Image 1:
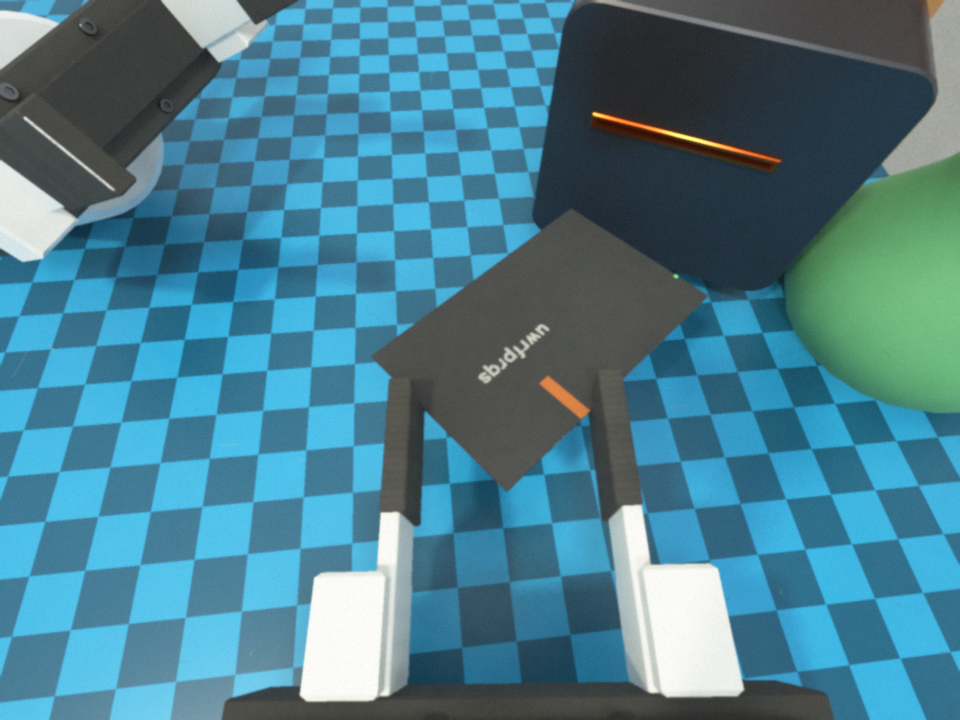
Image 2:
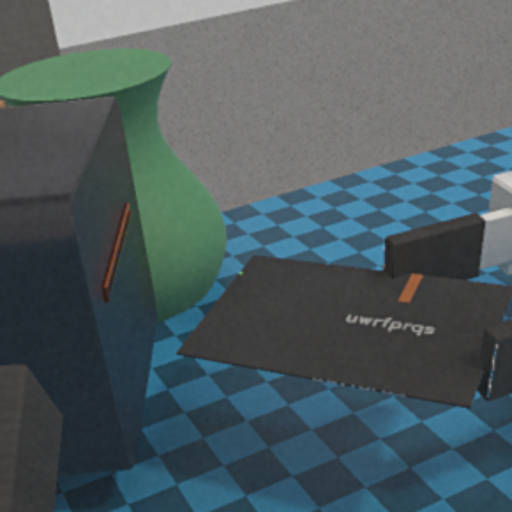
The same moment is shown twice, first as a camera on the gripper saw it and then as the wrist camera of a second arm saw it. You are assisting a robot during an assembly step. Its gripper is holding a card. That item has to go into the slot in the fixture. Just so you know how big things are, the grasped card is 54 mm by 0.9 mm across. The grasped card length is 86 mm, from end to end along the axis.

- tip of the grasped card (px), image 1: [635, 249]
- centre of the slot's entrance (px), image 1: [681, 143]
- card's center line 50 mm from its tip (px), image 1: [528, 339]
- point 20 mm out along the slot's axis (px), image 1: [670, 187]
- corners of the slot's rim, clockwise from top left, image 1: [597, 119], [772, 164], [768, 169], [595, 124]
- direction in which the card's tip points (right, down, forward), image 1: [0.72, -0.59, 0.36]
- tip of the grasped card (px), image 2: [217, 301]
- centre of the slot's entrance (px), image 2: [120, 247]
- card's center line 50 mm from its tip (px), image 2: [368, 323]
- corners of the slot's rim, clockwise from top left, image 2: [129, 208], [130, 213], [109, 294], [108, 288]
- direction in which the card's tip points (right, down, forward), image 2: [-0.89, -0.15, 0.42]
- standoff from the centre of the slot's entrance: 28 mm
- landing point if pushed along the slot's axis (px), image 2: [130, 309]
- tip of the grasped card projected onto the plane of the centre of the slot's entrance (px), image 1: [651, 191]
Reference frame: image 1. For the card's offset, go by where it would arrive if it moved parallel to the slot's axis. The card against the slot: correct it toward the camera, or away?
toward the camera
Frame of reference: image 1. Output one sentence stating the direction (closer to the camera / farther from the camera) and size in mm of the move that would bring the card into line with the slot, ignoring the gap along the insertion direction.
Move it 20 mm closer to the camera.
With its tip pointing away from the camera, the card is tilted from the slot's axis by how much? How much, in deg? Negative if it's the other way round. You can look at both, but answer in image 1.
5
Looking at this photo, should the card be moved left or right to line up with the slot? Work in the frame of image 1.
It should be moved right.
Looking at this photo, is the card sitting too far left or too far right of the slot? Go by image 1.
It's sitting too far left.
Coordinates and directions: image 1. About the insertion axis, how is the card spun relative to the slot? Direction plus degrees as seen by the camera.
CCW 5°
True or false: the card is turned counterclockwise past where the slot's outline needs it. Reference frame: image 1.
True
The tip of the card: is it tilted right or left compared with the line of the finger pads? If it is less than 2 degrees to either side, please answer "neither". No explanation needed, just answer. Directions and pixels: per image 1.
right
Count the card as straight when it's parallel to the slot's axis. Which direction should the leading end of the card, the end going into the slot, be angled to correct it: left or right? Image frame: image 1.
left
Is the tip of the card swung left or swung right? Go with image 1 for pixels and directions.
It's swung right.
